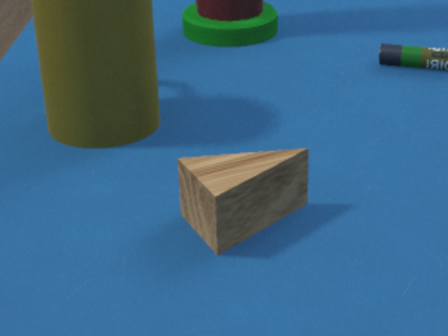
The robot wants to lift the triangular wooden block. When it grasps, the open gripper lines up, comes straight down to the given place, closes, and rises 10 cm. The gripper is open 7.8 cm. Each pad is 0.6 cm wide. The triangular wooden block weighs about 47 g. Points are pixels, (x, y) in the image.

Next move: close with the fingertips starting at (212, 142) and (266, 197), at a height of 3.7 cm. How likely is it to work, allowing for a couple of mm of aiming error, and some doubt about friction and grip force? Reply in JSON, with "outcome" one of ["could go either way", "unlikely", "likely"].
{"outcome": "could go either way"}
